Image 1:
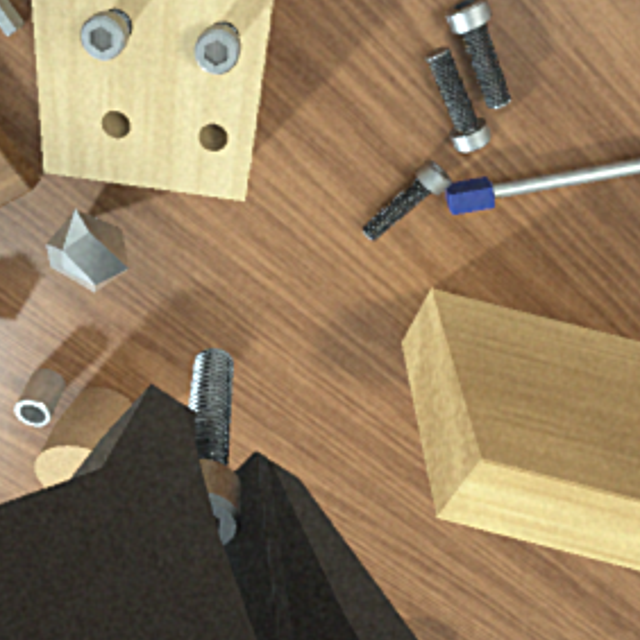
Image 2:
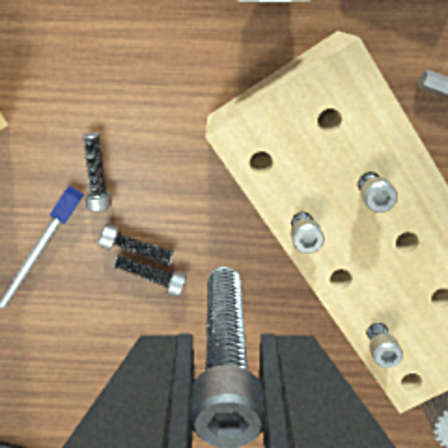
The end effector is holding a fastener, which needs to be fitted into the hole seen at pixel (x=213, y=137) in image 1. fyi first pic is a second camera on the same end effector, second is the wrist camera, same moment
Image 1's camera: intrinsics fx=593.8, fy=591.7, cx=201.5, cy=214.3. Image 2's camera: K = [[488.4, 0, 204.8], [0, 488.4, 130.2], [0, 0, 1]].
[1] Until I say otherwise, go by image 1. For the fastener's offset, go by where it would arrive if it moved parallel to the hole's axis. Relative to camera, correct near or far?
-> Near
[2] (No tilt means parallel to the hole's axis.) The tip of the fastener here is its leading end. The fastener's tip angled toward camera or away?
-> away
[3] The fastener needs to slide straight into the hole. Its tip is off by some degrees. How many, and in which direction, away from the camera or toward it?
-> 6 degrees, away from the camera.
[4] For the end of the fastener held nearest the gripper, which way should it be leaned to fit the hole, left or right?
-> left
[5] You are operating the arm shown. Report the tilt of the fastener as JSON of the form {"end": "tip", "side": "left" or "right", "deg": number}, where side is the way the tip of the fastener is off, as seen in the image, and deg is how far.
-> {"end": "tip", "side": "left", "deg": 2}
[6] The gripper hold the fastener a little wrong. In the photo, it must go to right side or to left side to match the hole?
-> Left side
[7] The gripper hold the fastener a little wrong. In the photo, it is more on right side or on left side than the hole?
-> Right side
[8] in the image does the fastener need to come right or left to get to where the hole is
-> left
